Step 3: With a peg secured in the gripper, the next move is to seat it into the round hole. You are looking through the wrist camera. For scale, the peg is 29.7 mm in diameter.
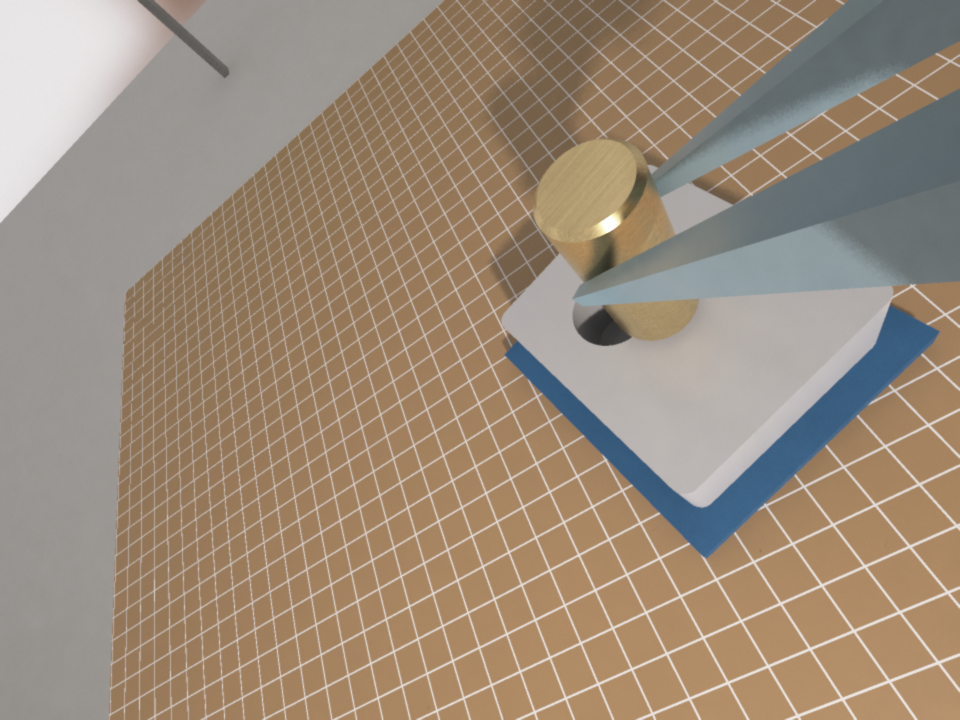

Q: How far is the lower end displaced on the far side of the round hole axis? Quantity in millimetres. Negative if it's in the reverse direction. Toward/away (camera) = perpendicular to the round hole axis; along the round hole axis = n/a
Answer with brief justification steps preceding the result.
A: Lower end at (655, 304), round hole at (610, 309)
Gap along the axis ≈ 1.6 mm
Pushed straight in, it lands at (656, 306)
Its miss has a component of 19.7 px closer to the camera
Scale that way ≈ 2.35 px/mm
Offset = 19.7 / 2.35 = 8.4 mm
Answer: -8.4

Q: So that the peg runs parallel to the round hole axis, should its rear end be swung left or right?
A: right

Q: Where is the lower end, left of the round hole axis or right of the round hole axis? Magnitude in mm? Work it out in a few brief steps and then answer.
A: Lower end at (655, 304), round hole at (610, 309)
Gap along the axis ≈ 1.6 mm
Pushed straight in, it lands at (656, 306)
Its miss has a component of 41.8 px right
Scale that way ≈ 2.82 px/mm
Offset = 41.8 / 2.82 = 14.8 mm
Answer: 14.8 mm right

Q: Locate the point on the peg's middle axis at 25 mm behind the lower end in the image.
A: (636, 272)

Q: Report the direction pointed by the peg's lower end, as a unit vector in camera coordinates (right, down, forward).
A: [0.52, 0.31, 0.80]

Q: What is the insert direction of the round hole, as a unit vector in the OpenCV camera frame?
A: [0.49, 0.34, 0.80]

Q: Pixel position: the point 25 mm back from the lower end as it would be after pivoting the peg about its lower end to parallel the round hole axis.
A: (639, 270)
